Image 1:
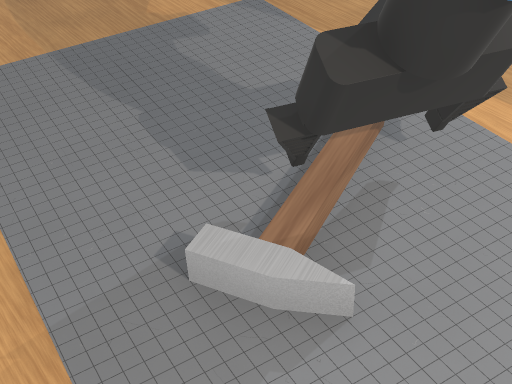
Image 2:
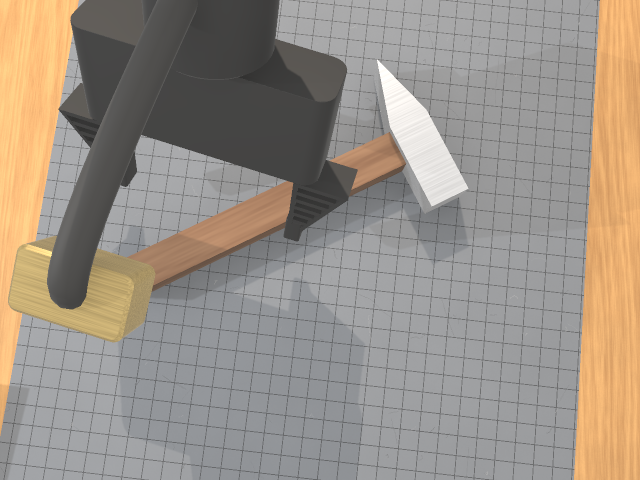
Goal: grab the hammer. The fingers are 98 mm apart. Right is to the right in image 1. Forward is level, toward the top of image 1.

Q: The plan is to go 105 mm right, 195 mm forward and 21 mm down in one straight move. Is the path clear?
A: No
